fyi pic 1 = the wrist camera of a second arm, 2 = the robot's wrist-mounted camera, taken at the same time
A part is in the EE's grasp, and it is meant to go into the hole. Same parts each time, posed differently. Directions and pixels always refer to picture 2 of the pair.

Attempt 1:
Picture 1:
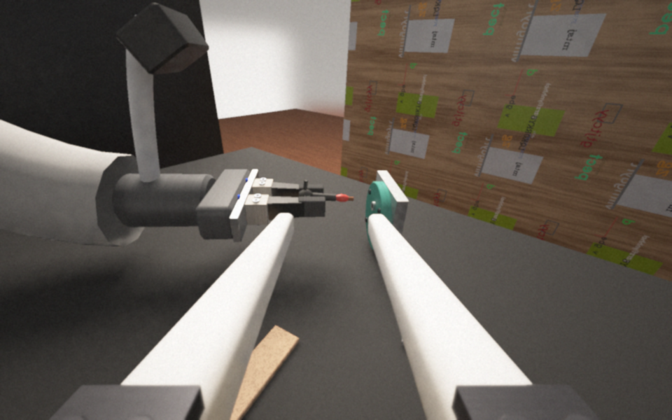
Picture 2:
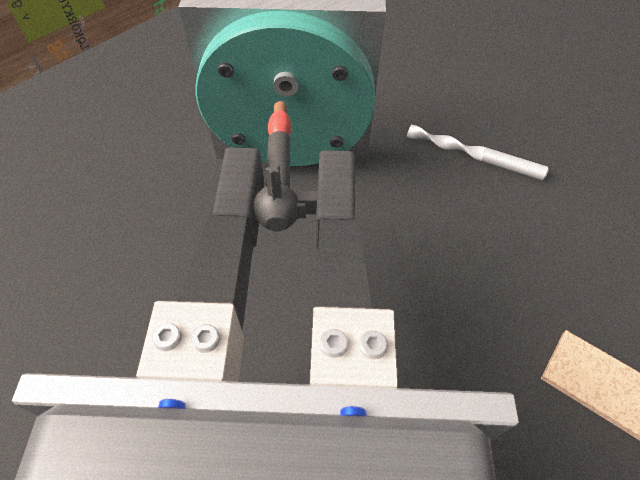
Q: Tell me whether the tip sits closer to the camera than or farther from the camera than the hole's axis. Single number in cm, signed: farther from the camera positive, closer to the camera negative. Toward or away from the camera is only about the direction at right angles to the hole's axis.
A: -0.8
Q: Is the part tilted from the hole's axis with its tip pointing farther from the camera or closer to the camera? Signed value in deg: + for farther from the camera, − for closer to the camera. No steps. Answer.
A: 7
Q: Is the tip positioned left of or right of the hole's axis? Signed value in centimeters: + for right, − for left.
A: -0.1
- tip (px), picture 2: [280, 105]
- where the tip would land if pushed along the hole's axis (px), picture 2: [285, 68]

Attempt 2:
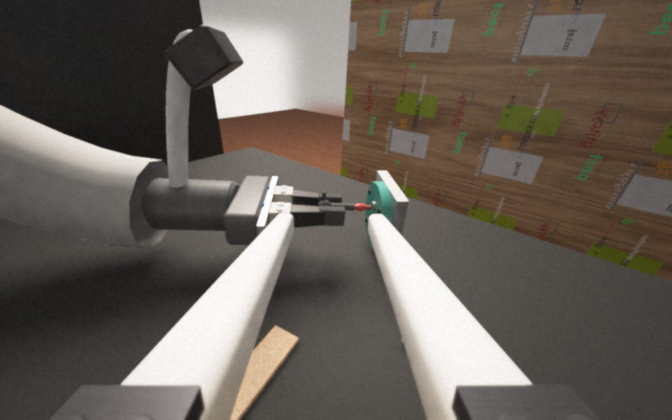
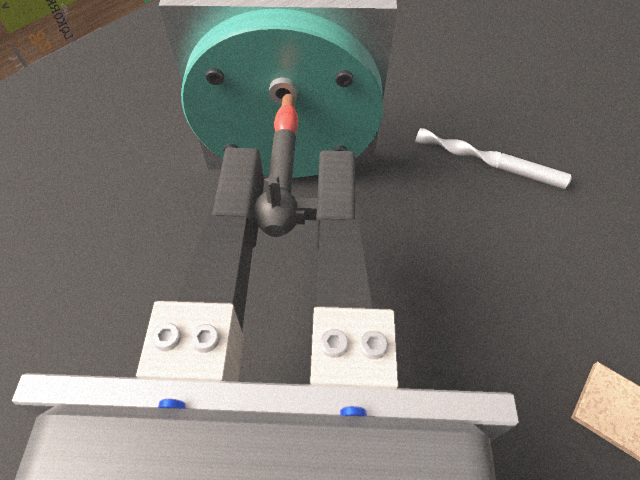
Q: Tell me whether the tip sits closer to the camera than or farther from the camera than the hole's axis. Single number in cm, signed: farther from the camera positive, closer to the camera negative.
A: 0.1
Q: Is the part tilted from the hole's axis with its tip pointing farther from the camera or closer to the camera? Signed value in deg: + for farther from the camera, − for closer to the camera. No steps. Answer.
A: 2
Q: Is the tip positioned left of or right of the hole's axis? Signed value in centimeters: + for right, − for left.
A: 0.2
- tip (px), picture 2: [289, 98]
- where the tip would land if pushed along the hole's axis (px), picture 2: [289, 96]

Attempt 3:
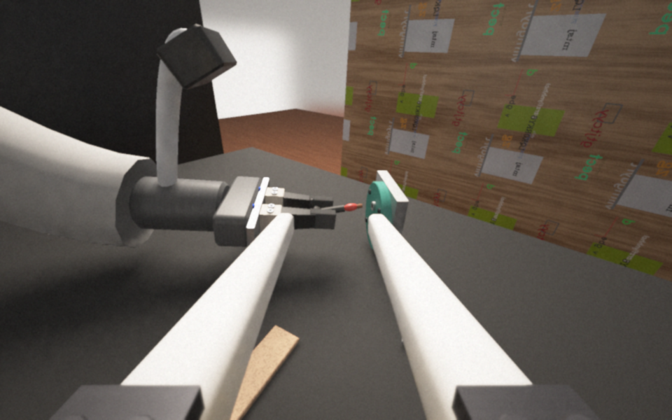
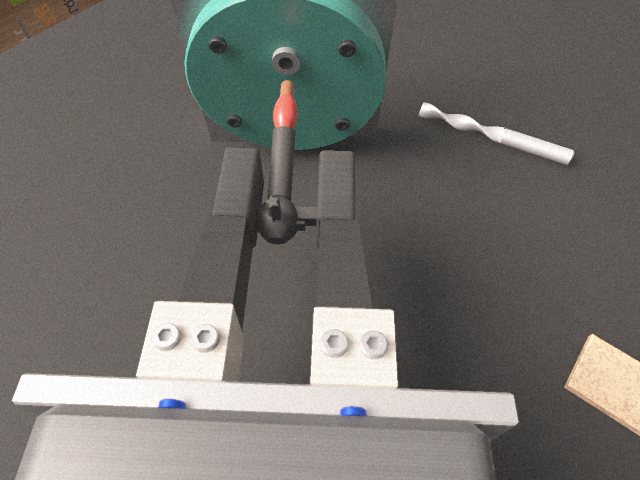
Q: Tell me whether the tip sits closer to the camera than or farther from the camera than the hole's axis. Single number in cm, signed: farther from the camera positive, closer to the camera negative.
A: -0.1
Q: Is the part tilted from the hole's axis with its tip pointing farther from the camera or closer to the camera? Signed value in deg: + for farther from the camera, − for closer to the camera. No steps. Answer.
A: -9
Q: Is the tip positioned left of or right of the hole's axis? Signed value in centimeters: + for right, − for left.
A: 0.1
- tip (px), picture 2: [287, 83]
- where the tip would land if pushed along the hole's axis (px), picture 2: [290, 61]

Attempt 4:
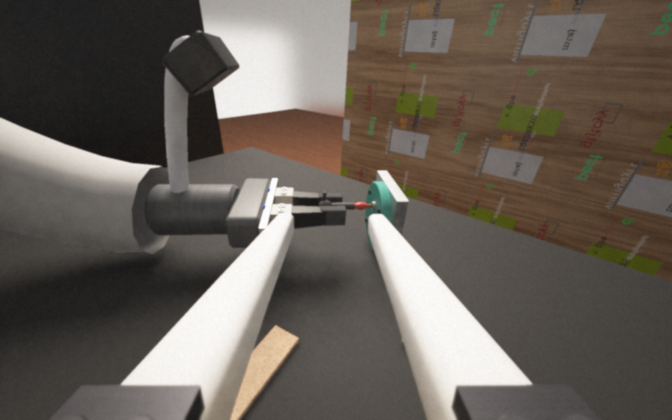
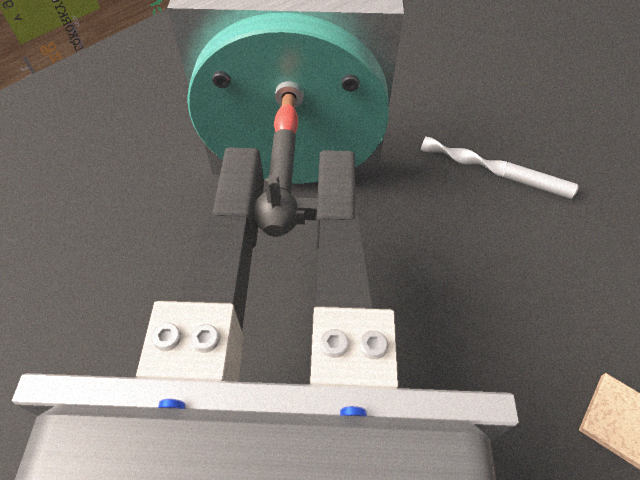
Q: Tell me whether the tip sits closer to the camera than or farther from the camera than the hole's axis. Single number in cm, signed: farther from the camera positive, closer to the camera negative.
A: 0.0
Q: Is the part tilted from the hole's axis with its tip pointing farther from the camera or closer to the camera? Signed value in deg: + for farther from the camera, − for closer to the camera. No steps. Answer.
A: 0
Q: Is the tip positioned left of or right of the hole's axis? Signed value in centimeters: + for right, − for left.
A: 0.0
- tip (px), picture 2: [289, 98]
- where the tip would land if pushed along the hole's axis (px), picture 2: [289, 97]

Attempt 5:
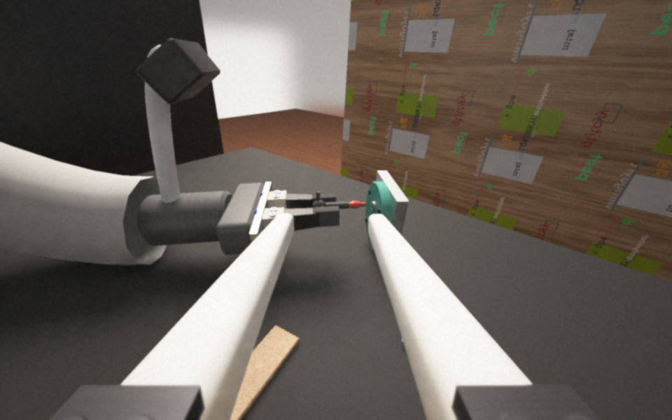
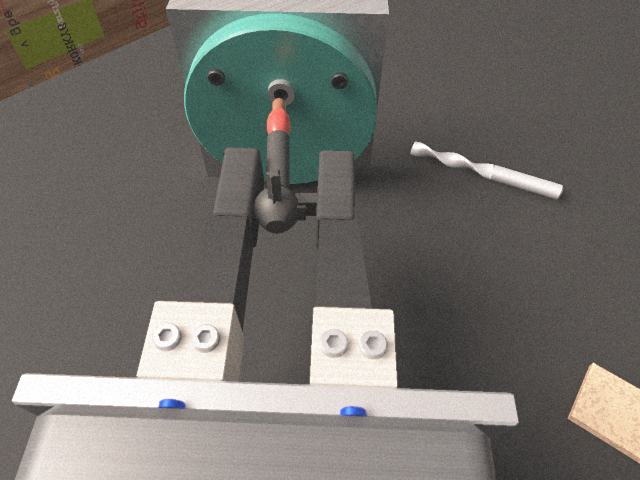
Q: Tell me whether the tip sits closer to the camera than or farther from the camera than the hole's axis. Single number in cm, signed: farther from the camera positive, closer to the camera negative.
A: -0.2
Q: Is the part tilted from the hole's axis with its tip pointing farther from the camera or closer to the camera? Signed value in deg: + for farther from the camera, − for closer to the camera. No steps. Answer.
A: 1
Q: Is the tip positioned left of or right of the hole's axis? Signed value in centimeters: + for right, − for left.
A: 0.0
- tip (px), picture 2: [279, 102]
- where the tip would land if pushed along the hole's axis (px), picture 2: [280, 90]
